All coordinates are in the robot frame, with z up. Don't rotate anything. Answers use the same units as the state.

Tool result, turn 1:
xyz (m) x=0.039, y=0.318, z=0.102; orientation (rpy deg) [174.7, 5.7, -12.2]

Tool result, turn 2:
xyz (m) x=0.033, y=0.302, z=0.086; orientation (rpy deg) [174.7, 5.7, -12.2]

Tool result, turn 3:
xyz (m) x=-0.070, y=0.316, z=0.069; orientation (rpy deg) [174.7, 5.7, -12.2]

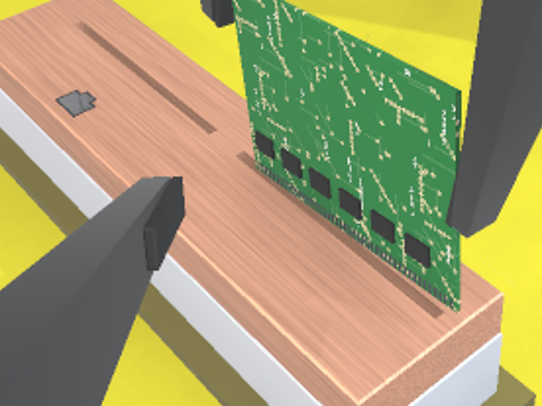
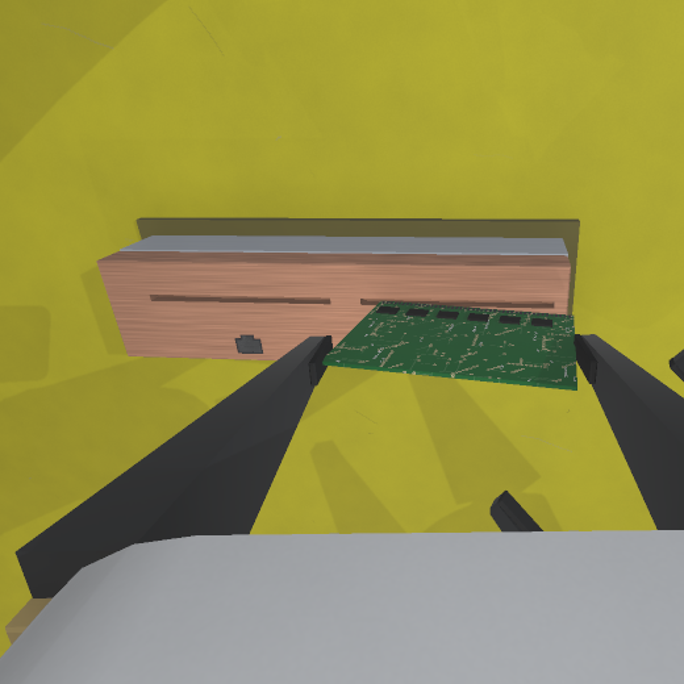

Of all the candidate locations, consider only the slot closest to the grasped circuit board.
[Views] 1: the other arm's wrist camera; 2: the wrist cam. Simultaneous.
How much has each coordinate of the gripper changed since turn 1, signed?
x=-0.109, y=-0.002, z=-0.033
